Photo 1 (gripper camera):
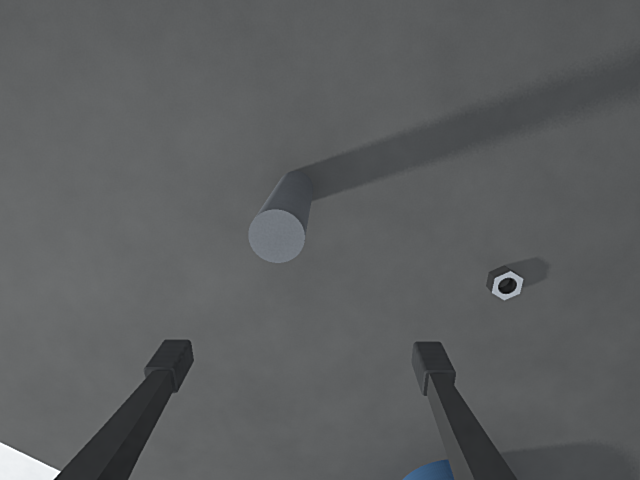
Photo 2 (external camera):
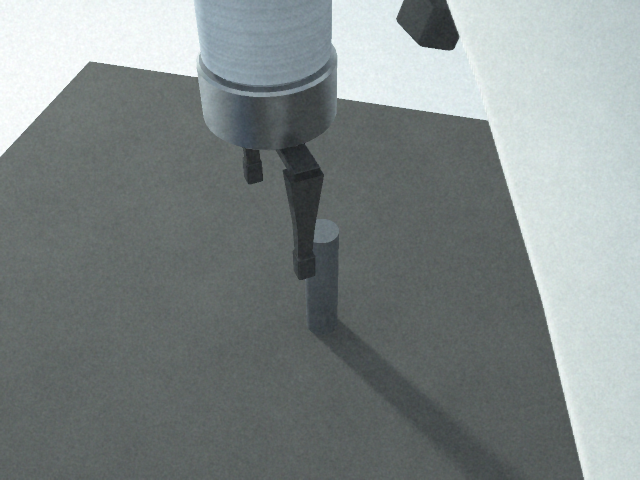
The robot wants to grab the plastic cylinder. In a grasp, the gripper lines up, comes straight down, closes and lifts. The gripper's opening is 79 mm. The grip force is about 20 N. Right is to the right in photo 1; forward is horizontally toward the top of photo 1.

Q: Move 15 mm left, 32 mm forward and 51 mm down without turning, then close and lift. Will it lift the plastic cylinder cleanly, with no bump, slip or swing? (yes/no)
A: yes

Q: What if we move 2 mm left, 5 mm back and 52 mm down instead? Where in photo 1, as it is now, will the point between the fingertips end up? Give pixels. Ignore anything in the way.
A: [305, 293]
